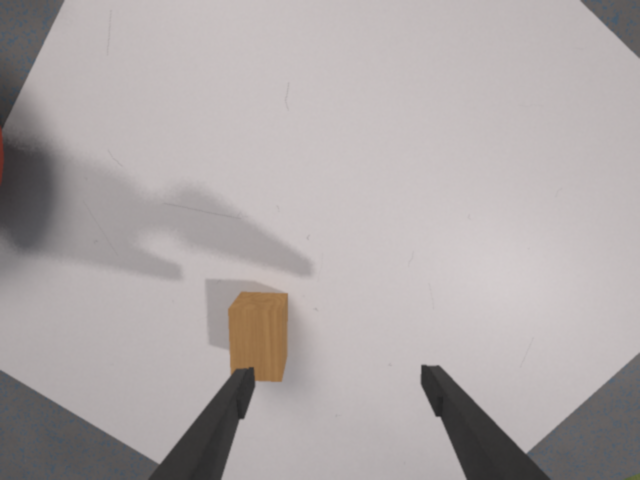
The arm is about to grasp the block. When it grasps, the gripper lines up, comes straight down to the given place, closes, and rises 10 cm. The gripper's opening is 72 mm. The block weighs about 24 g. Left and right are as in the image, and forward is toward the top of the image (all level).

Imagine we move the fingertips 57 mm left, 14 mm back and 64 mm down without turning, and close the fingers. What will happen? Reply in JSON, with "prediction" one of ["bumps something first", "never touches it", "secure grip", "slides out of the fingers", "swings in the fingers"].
{"prediction": "secure grip"}
